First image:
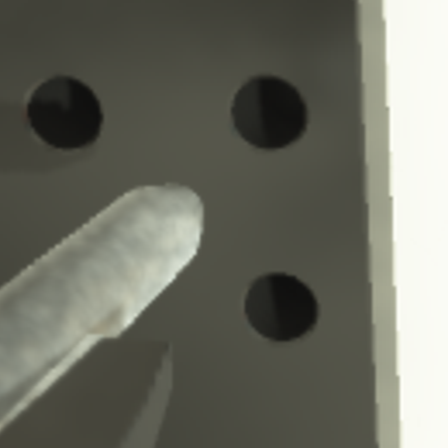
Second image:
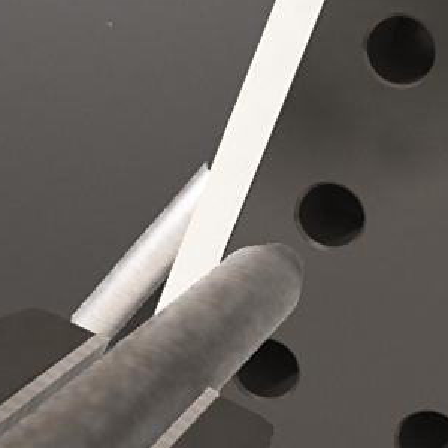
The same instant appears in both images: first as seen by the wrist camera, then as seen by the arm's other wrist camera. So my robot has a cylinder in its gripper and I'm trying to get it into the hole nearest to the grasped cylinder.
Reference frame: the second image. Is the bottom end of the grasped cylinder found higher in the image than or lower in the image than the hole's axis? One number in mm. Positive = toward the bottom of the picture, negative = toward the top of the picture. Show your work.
Leading end at (279, 266), hole at (330, 216)
Gap along the axis ≈ 30.6 mm
Pushed straight in, it lands at (350, 200)
Its miss has a component of 17.1 px toward the top of the picture
Scale that way ≈ 5.5 px/mm
Offset = 17.1 / 5.5 = 3.1 mm
Answer: -3.1
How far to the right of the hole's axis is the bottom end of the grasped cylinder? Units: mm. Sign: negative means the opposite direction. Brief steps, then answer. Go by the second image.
Leading end at (279, 266), hole at (330, 216)
Gap along the axis ≈ 30.6 mm
Pushed straight in, it lands at (350, 200)
Its miss has a component of 21.7 px to the right
Scale that way ≈ 5.67 px/mm
Offset = 21.7 / 5.67 = 3.8 mm
Answer: 3.8
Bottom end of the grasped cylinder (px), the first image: (176, 210)
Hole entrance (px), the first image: (267, 114)
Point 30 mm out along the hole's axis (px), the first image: (192, 175)
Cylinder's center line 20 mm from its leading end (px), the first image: (101, 278)
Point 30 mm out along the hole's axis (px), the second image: (256, 285)
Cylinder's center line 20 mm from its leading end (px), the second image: (211, 329)
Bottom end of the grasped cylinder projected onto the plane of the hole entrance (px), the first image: (255, 142)
